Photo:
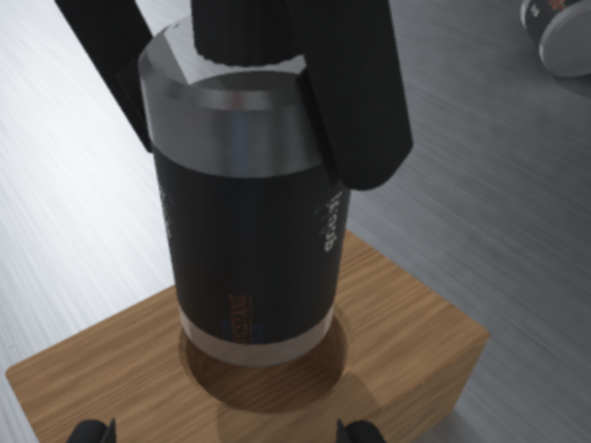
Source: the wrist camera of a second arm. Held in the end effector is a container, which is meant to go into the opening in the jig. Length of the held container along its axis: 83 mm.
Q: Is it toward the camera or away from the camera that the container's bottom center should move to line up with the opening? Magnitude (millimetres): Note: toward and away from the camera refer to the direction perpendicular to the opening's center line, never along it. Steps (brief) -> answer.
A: Bottom at (255, 310), opening at (265, 339)
Gap along the axis ≈ 13.1 mm
Pushed straight in, it lands at (256, 340)
Its miss has a component of 0.8 px toward the camera
Scale that way ≈ 2.61 px/mm
Offset = 0.8 / 2.61 = 0.3 mm
Final answer: Away, 0.3 mm

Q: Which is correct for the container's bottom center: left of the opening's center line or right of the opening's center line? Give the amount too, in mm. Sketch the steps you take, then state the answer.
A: Bottom at (255, 310), opening at (265, 339)
Gap along the axis ≈ 13.1 mm
Pushed straight in, it lands at (256, 340)
Its miss has a component of 9.9 px left
Scale that way ≈ 3.39 px/mm
Offset = 9.9 / 3.39 = 2.9 mm
Final answer: Left, 2.9 mm

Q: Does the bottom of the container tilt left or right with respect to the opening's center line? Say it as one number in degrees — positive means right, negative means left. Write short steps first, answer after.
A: Bottom at (255, 310)
50 mm back along its center line: (253, 147)
If it were straight, that would be at (253, 147)
The difference has a component of 0.6 px right
At about 4.84 px/mm, that's 0.6 / 4.84 = 0.1 mm
Its upper end leans asin(0.1 / 50) = 0° that way
Final answer: 0

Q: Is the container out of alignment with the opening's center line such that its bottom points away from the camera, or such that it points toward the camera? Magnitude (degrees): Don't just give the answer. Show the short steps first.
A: If it were straight, the container would be seen about 43° from end-on
It's seen about 43° from end-on
Its upper end leans 43 - 43 = 0°
Final answer: 0 deg

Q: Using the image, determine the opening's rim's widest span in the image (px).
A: 163 px

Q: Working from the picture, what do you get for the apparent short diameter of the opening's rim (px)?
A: 126 px

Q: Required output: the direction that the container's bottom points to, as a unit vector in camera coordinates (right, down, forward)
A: [0.06, 0.66, 0.75]

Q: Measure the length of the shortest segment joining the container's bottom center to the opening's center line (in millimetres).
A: 2.9 mm
